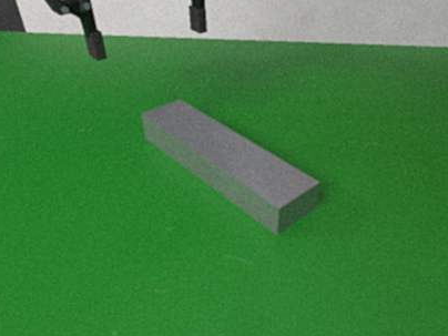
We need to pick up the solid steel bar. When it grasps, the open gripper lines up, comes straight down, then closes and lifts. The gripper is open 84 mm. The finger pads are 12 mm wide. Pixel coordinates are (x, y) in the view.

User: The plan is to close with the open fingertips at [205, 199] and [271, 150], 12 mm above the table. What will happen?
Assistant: It swings in the fingers, since they grip too far from its center of mass.
